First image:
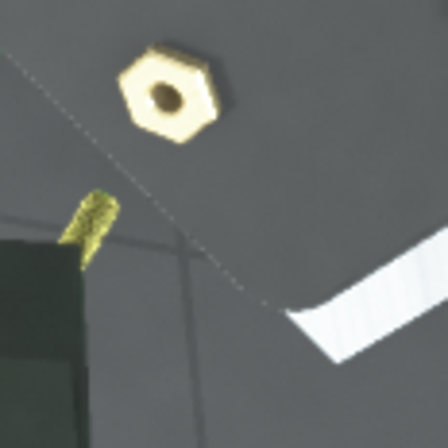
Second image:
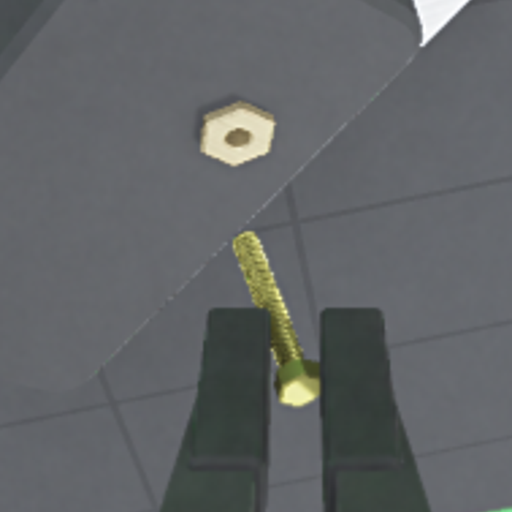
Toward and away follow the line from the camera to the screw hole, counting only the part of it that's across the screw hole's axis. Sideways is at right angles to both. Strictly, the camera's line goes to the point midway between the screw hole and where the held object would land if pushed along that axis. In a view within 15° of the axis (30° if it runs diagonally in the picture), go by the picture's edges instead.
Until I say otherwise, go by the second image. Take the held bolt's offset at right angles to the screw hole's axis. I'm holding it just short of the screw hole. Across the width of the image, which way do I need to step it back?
To the right.

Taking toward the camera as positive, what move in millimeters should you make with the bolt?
-2.2 mm

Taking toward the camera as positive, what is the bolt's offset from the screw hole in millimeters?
2.2 mm

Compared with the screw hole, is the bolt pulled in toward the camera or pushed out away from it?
Pulled in

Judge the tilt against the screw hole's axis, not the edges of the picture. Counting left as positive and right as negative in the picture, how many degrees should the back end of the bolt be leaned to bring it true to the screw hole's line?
9.2°
